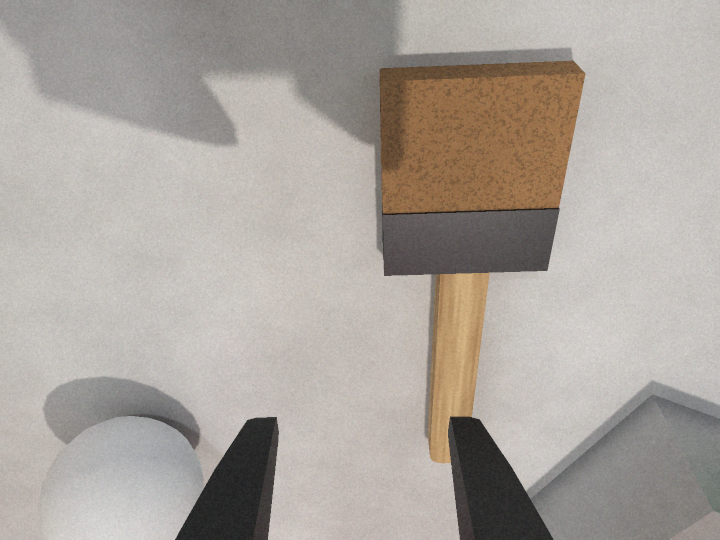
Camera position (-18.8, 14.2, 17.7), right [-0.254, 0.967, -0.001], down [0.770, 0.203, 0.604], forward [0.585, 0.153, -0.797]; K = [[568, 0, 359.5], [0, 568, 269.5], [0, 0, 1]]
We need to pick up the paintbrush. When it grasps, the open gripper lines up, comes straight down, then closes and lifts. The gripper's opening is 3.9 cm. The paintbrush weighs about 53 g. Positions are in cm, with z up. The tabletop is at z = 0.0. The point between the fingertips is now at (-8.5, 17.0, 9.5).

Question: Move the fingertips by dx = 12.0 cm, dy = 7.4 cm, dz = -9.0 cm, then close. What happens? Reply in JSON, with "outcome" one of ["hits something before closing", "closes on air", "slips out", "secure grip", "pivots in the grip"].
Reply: {"outcome": "secure grip"}
